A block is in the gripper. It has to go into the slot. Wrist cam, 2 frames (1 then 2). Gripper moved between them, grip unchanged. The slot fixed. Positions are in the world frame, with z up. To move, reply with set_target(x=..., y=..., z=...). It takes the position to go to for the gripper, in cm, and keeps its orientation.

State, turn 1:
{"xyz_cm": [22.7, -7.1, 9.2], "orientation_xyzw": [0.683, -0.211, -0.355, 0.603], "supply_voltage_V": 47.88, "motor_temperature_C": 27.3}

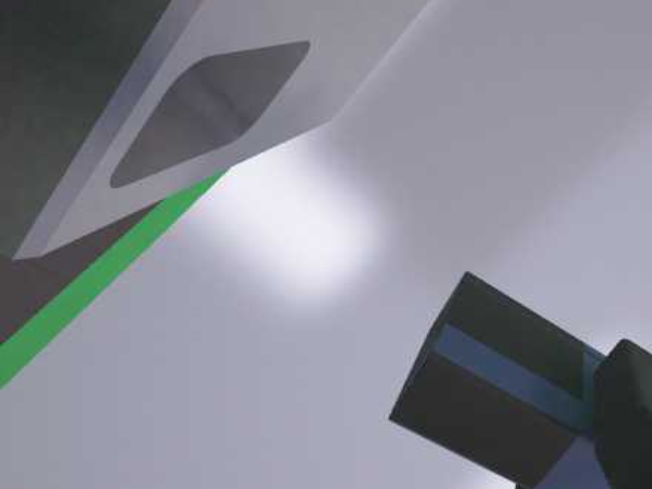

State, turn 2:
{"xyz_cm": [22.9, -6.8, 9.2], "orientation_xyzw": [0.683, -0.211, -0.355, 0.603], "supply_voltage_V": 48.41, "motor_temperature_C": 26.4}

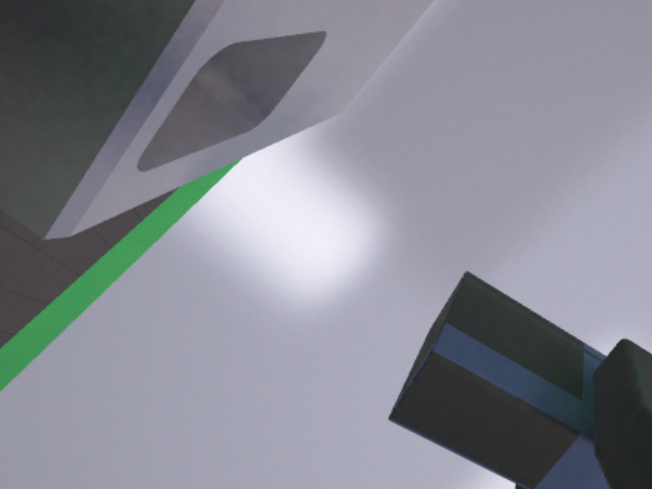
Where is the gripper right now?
[22.9, -6.8, 9.2]
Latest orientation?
[0.683, -0.211, -0.355, 0.603]
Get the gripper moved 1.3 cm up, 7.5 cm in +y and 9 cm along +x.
set_target(x=31.9, y=0.7, z=10.5)
